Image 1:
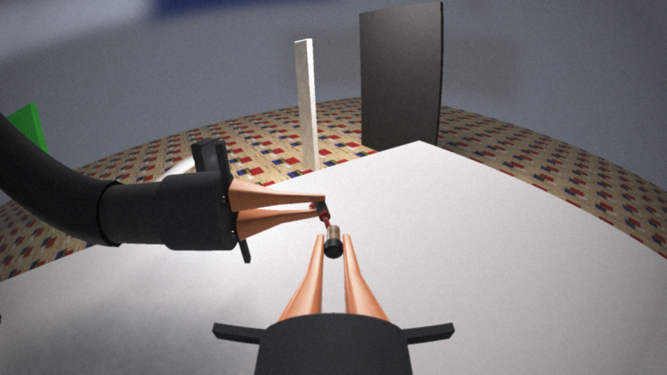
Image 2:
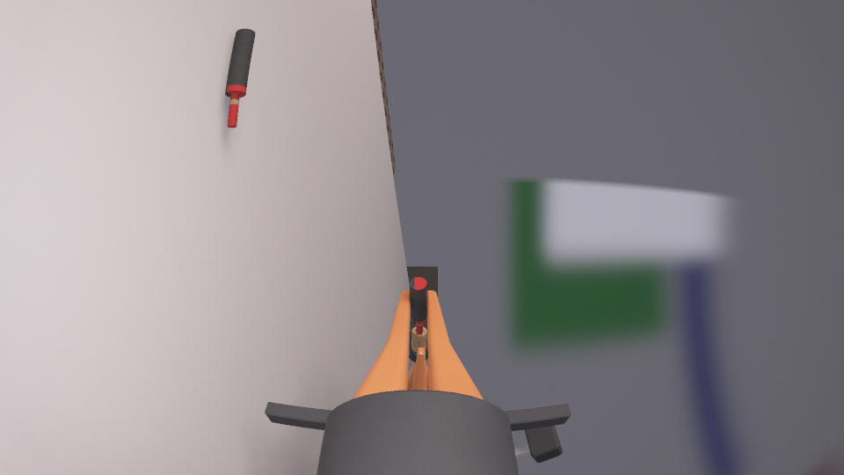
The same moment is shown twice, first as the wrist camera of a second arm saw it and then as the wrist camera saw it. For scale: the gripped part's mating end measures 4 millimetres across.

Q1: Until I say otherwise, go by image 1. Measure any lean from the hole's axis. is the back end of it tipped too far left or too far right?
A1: left

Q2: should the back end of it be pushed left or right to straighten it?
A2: right

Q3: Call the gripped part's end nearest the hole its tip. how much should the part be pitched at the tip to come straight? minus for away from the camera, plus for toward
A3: -3°

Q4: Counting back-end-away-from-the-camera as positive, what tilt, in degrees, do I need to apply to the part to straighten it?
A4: -3 degrees

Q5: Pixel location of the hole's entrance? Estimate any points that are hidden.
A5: (333, 229)

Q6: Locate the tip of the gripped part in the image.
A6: (328, 228)

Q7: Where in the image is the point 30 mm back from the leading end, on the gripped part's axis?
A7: (321, 206)

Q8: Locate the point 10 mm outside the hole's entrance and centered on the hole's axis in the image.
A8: (333, 220)

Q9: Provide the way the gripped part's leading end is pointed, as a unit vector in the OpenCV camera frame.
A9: [0.22, 0.46, -0.86]

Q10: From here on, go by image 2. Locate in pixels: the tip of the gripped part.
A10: (419, 332)

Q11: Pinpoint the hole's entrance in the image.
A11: (419, 330)

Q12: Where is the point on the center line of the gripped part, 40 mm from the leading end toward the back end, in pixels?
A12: (418, 287)

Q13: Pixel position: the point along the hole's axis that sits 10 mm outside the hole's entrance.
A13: (419, 318)

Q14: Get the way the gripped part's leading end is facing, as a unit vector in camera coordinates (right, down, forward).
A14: [0.01, 0.79, 0.62]

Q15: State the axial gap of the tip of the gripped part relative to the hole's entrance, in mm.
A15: 1.6 mm

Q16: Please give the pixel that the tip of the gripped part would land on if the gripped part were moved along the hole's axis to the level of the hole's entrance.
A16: (419, 334)

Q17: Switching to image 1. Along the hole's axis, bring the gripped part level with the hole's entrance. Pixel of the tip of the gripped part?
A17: (328, 229)

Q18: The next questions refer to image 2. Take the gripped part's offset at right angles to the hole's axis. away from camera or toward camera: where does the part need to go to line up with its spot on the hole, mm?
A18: away from camera, 3.3 mm

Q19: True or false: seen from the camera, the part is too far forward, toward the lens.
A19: True
